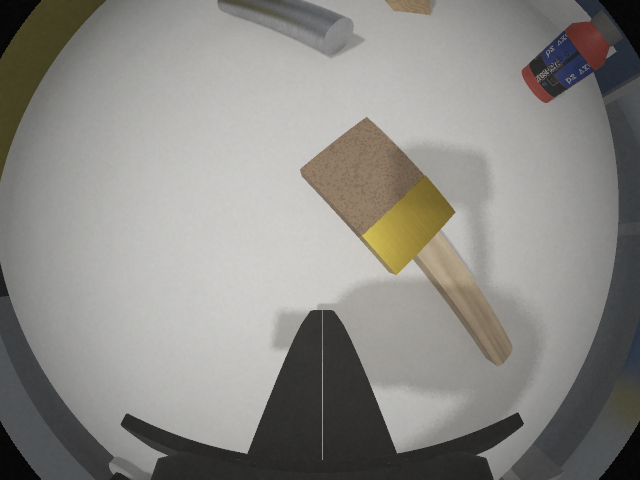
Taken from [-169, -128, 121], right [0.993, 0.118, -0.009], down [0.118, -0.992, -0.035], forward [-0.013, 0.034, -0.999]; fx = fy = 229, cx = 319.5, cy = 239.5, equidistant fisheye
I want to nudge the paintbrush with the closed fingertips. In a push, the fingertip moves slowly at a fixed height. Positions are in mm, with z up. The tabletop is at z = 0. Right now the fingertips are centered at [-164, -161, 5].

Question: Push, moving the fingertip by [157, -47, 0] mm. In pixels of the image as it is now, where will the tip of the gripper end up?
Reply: [514, 371]

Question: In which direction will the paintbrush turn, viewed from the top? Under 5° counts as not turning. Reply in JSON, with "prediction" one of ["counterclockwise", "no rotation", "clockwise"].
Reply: {"prediction": "no rotation"}
